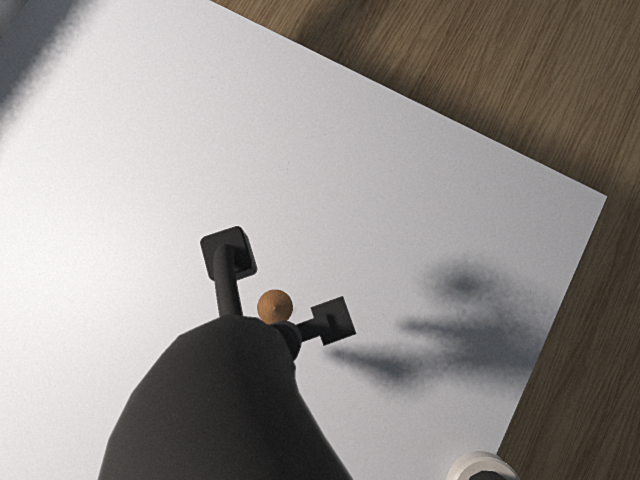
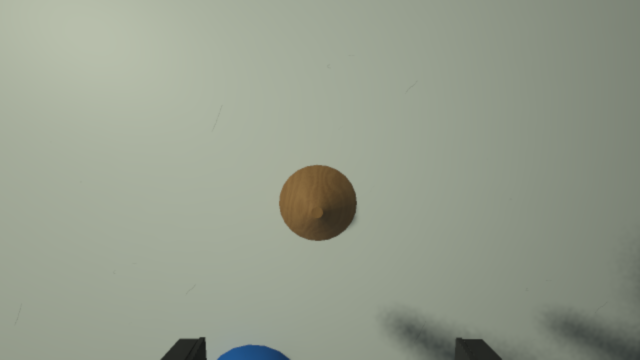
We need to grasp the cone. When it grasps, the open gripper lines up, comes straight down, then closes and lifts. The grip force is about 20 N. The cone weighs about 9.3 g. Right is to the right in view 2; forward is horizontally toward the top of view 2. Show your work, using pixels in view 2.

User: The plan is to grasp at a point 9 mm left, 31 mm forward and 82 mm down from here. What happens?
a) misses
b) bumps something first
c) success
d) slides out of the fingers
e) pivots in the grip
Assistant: Open fingertips: [237, 204] and [384, 203]
Their height above the table: 16 mm
Way in: clear.
The fingers overlap it by 6 mm from their tips.
They meet a corner or a slope.
That's too steep for friction to hold.
Answer: d
